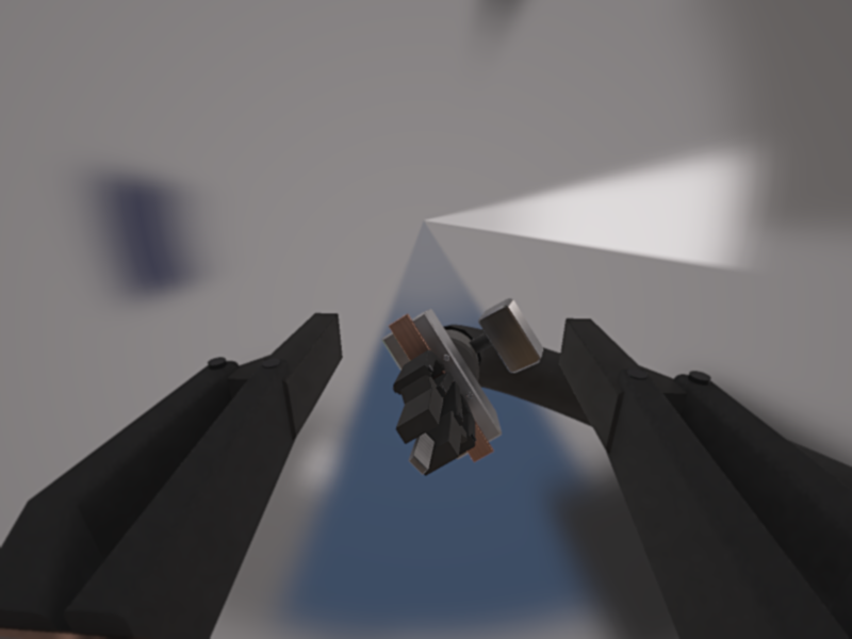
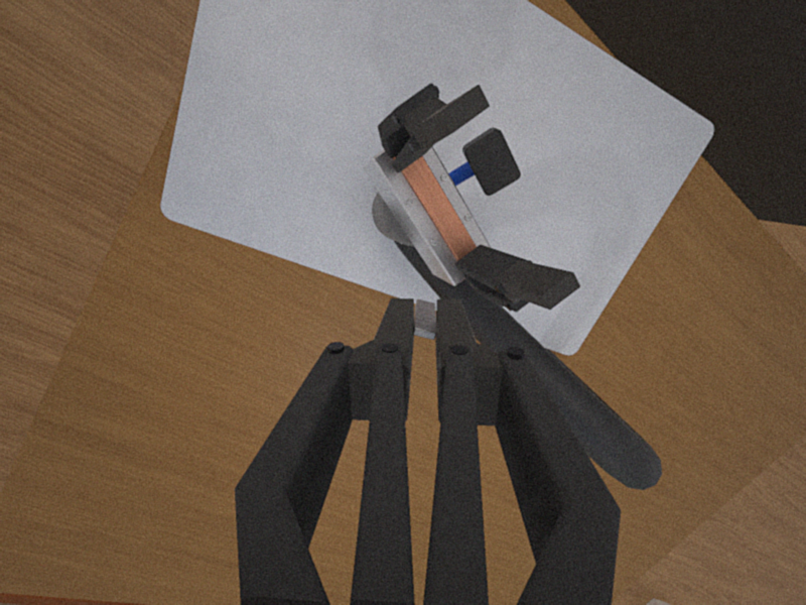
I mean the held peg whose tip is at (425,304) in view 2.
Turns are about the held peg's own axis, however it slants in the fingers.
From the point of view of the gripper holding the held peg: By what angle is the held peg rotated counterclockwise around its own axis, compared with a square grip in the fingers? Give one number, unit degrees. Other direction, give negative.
-14
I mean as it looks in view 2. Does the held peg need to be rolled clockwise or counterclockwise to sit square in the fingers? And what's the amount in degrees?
counterclockwise, 14°
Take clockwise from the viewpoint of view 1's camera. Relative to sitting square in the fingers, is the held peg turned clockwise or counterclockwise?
counterclockwise
